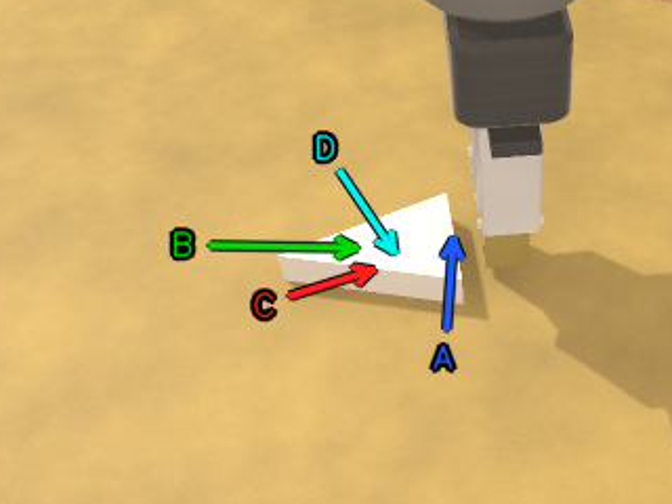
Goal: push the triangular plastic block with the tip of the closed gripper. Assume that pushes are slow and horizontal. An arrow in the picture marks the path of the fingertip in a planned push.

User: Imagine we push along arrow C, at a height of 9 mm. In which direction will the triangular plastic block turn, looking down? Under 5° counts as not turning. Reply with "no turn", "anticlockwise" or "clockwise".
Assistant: clockwise
